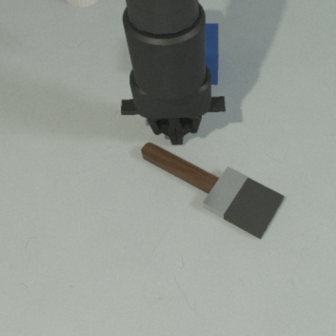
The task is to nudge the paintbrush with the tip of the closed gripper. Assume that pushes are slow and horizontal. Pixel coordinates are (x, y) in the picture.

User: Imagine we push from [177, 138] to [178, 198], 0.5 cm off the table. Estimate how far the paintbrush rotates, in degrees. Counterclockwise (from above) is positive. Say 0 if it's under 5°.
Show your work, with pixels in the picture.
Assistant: In the picture, it goes mostly down.
The center of mass is at [219, 189].
The push's line passes left of the center of mass.
Pushing down, left of the center of mass, turns it counterclockwise.
Answer: 38
